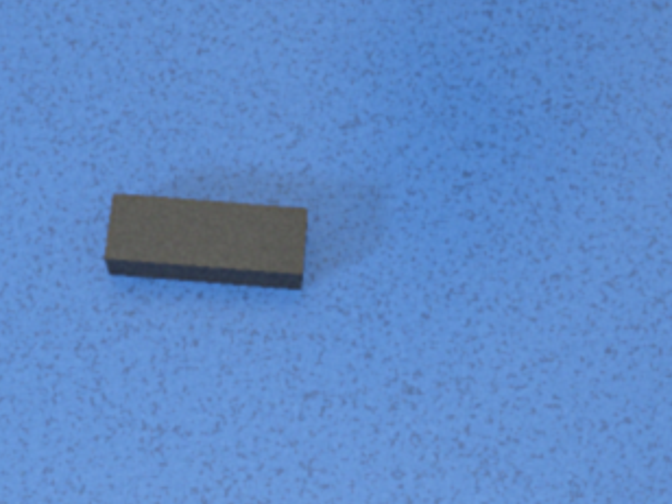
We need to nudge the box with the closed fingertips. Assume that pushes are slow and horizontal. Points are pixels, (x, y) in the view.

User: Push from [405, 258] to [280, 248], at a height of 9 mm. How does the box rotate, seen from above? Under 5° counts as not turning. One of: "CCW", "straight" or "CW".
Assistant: straight
